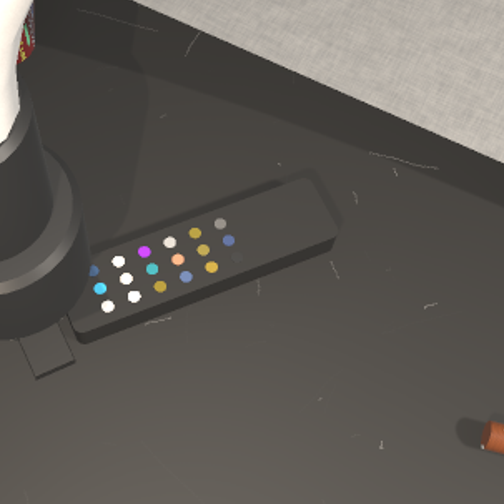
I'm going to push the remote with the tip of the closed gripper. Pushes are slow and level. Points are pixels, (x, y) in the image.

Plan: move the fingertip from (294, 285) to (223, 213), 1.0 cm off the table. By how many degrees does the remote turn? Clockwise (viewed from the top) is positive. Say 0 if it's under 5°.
-30
